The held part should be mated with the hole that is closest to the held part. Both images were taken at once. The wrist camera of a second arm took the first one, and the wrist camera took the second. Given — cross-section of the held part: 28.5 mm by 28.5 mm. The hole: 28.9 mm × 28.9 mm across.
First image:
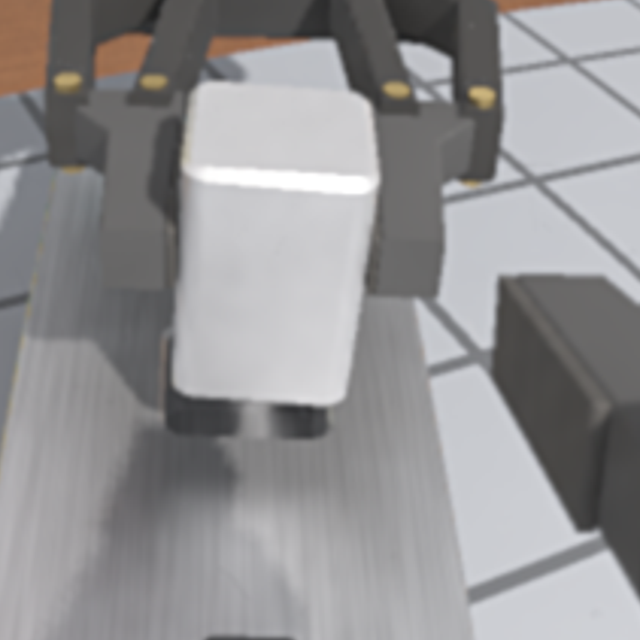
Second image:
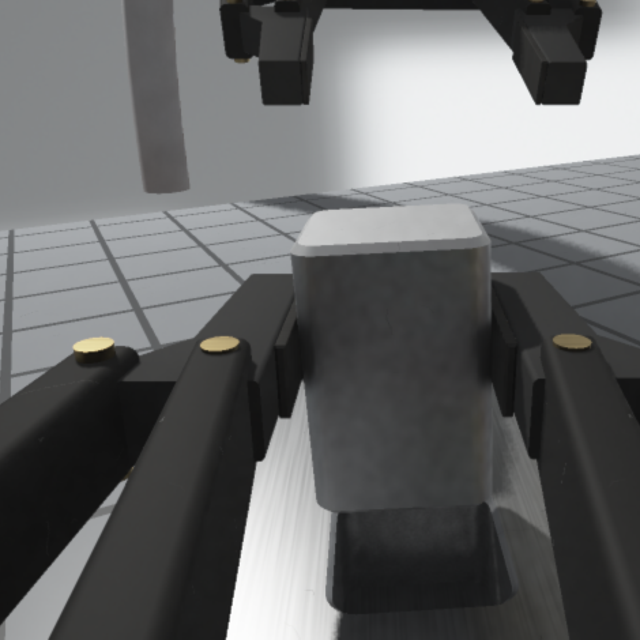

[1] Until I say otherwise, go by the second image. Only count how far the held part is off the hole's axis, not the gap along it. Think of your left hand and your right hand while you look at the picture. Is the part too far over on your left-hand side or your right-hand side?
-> It's too far over on the left-hand side.
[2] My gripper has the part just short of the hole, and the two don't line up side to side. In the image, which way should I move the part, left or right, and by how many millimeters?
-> Right, 1.9 mm
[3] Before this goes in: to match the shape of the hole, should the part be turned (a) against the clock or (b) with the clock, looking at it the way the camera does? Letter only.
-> a
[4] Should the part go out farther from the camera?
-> No
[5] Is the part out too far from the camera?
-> Yes
